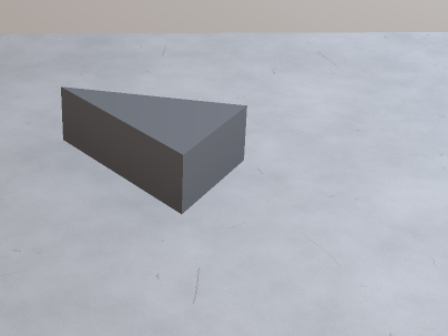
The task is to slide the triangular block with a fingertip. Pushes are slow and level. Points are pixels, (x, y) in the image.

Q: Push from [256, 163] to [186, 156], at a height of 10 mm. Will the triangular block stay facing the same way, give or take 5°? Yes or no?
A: Yes
